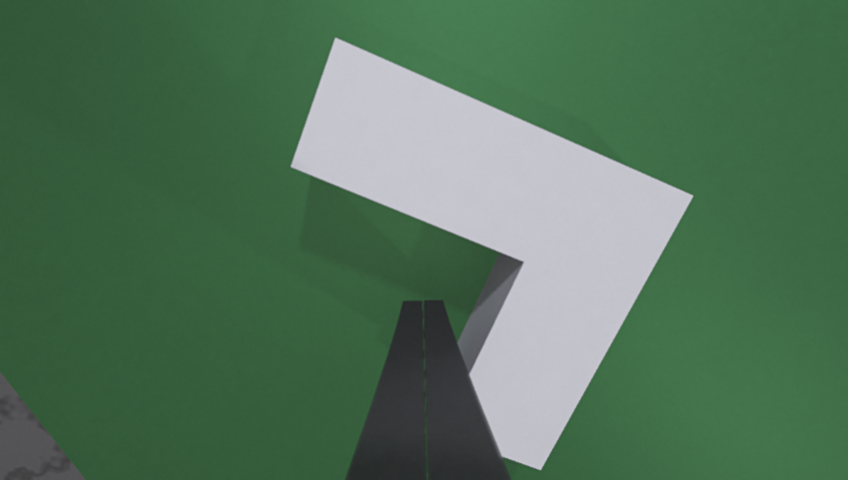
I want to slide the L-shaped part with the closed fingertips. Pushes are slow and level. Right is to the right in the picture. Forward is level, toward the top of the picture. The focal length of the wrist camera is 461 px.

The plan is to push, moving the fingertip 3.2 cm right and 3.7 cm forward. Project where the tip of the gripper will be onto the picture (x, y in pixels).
(559, 186)

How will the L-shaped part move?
It slides along with almost no turn.
